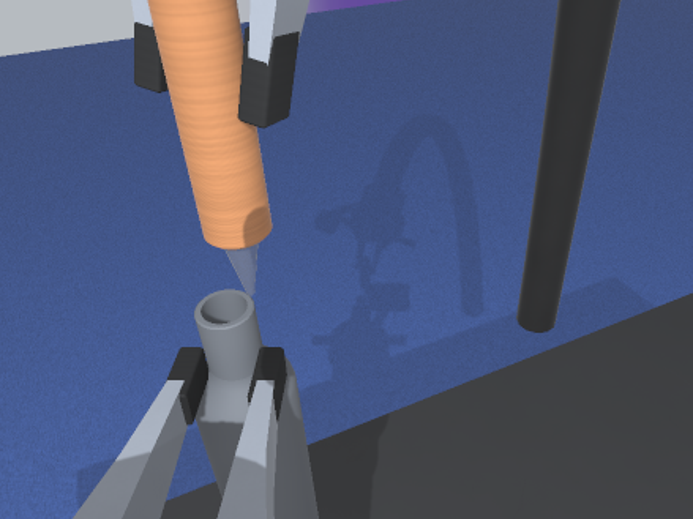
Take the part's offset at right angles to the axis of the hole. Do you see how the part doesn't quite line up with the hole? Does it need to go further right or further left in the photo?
It needs to go further left.
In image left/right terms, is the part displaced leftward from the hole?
No
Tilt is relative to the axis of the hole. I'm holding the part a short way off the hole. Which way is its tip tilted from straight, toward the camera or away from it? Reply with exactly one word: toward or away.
toward
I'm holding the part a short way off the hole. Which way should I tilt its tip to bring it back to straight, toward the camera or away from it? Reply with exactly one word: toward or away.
away
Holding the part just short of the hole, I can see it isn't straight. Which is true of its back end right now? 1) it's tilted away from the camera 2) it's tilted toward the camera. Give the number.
1
